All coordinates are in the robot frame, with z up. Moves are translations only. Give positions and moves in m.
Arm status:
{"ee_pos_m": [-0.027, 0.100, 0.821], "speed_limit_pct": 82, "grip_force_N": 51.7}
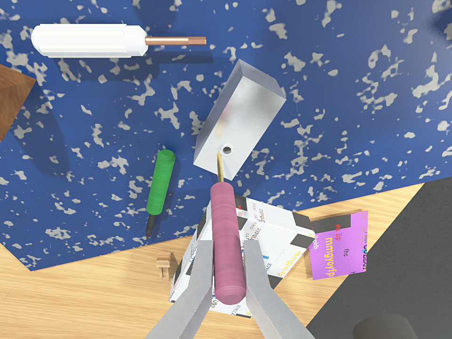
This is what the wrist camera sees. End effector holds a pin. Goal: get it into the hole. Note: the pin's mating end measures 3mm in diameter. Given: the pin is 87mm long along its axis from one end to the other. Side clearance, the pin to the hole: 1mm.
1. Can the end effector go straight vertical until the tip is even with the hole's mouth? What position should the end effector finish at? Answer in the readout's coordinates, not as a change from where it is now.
[-0.027, 0.100, 0.815]
